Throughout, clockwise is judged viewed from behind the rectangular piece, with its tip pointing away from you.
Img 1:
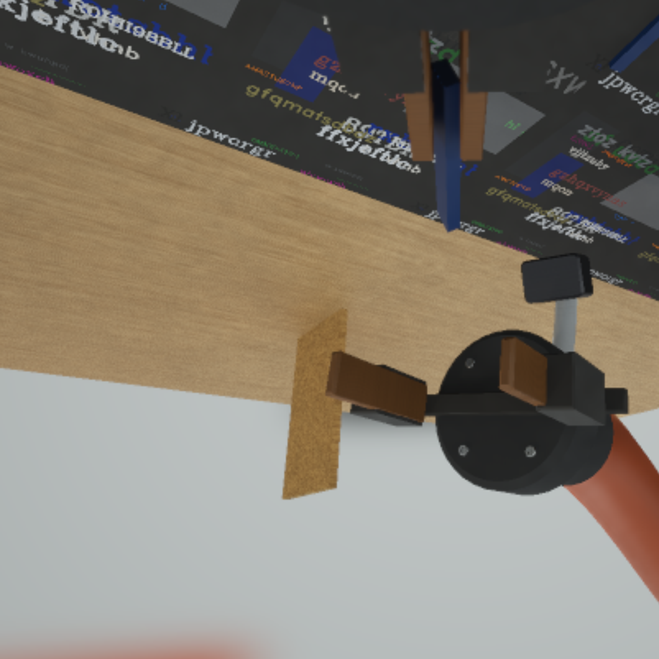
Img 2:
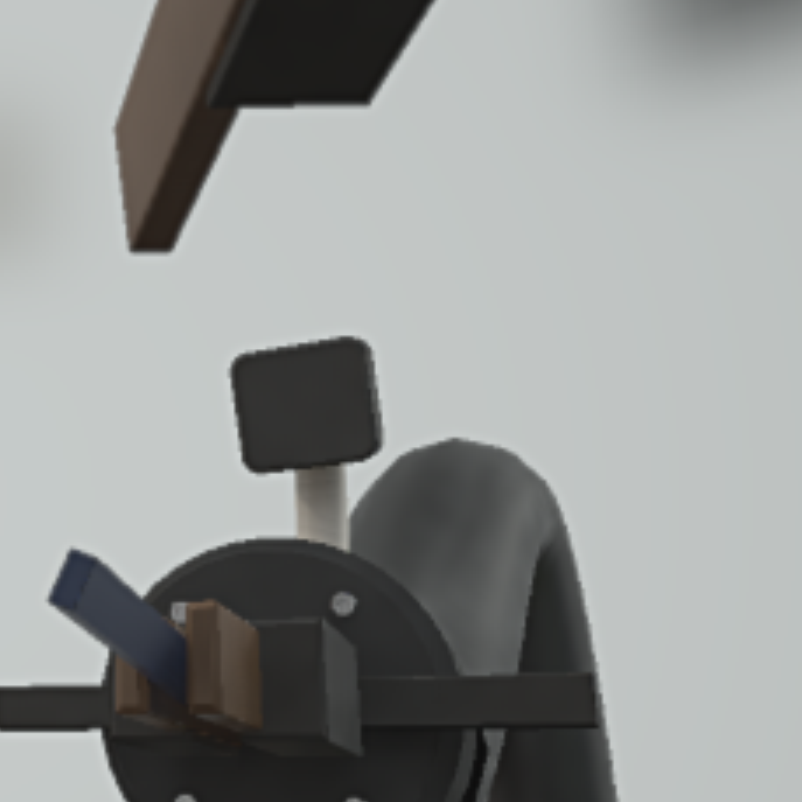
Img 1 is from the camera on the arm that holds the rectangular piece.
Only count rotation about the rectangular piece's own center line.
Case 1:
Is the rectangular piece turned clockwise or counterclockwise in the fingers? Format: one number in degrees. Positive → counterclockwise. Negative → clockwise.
23
